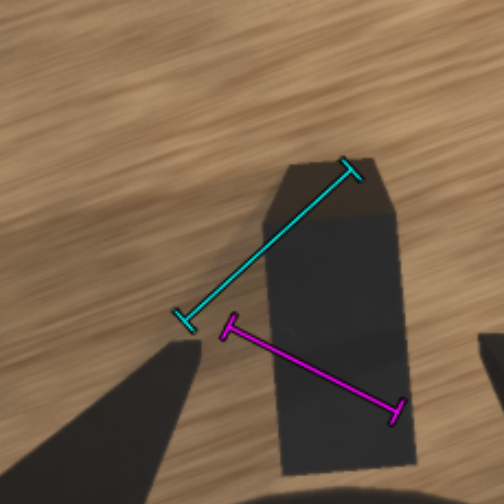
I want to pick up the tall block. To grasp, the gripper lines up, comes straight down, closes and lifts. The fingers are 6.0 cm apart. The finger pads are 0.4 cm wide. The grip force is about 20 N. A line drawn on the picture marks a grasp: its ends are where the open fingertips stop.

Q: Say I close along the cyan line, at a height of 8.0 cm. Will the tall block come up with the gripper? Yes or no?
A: No
